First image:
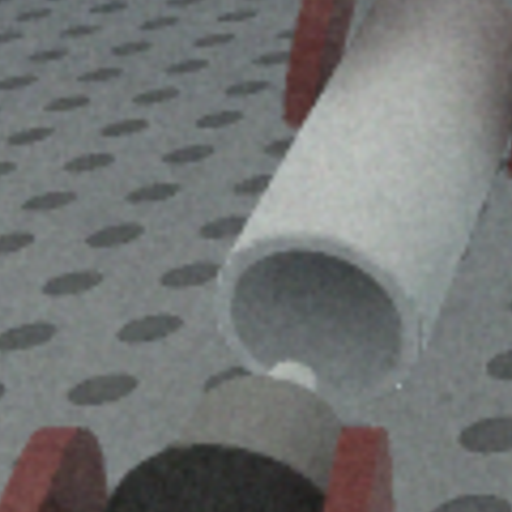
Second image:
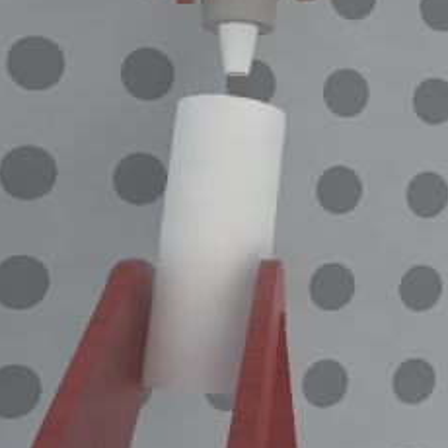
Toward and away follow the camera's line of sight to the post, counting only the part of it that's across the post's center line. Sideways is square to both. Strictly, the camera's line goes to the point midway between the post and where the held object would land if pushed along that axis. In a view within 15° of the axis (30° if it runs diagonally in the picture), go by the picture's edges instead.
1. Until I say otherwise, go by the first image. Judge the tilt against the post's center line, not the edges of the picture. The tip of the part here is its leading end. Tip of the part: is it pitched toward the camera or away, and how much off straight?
Away, 6°
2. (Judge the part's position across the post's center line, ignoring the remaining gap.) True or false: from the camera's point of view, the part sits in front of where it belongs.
True
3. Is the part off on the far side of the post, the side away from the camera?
No
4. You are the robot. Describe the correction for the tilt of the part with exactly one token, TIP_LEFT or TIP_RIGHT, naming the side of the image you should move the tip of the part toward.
TIP_RIGHT
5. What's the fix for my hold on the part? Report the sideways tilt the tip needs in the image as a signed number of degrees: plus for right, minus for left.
3°
